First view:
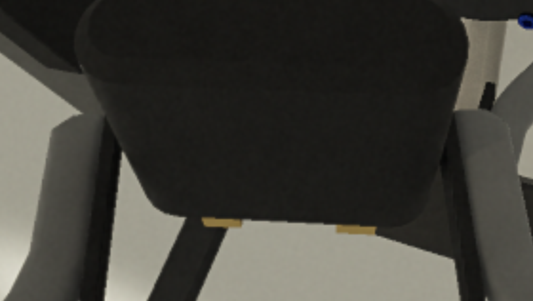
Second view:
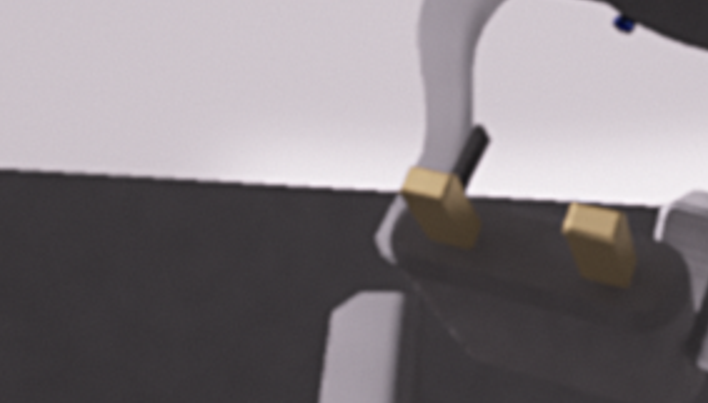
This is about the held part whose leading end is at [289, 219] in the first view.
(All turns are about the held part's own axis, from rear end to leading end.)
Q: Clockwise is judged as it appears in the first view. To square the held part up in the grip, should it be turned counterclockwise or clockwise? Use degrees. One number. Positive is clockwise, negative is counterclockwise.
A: -5

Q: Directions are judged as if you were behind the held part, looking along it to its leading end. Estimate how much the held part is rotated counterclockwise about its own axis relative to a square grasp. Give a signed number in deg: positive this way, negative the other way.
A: -5

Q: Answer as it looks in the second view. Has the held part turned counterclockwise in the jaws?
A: yes

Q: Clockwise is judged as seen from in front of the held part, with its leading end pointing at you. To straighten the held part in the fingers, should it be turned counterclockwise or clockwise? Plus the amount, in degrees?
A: clockwise, 5 degrees
